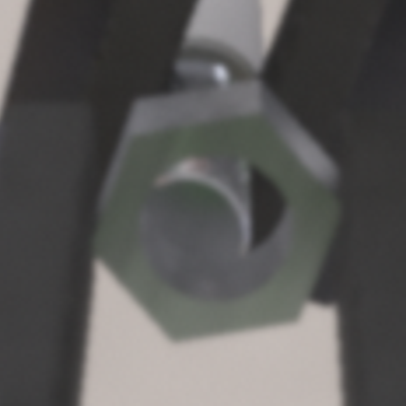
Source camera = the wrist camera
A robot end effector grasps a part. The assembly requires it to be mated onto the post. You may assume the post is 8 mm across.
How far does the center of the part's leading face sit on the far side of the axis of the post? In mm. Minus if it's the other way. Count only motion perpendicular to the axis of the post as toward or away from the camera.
-3.6

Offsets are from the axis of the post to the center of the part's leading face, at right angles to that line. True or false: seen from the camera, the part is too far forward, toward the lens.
True
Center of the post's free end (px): (185, 235)
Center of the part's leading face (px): (216, 190)
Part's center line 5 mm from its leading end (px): (216, 218)
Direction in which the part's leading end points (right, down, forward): [0.01, -0.19, 0.98]
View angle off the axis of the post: 17 degrees
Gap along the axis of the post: 2.0 mm
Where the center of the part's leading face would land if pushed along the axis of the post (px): (216, 180)
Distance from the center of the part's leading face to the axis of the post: 4.0 mm
